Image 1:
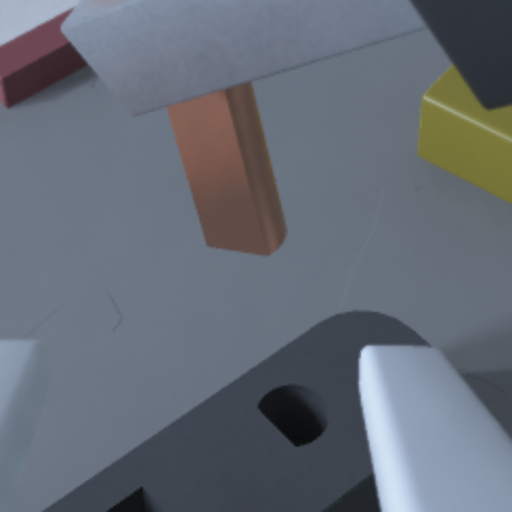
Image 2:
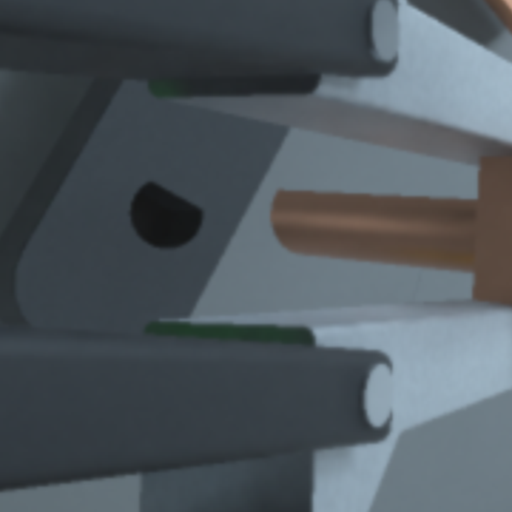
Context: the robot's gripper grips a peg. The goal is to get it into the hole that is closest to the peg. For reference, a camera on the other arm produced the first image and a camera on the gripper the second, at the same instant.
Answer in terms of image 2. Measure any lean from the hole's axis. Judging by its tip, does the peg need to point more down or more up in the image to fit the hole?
down
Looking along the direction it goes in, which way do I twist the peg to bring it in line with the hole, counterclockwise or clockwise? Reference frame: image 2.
Twist it 27° clockwise.
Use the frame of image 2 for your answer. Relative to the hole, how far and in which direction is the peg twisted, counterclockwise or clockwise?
It's twisted 27° counterclockwise.
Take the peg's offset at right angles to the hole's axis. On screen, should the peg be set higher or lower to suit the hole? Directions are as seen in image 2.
higher
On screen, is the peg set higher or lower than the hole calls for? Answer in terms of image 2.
lower
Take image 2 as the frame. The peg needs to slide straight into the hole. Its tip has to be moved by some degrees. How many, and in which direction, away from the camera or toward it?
12 degrees, away from the camera.
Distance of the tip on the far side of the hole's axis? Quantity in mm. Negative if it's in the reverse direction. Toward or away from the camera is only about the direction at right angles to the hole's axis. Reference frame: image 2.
7
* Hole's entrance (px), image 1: (292, 415)
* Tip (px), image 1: (246, 235)
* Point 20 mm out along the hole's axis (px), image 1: (292, 338)
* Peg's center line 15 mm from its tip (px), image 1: (224, 152)
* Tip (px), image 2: (306, 214)
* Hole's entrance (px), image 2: (167, 213)
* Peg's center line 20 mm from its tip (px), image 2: (397, 220)
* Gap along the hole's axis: 39 mm
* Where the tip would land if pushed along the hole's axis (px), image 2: (211, 218)
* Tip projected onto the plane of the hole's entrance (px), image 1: (252, 397)
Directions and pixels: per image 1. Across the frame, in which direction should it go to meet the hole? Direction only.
right
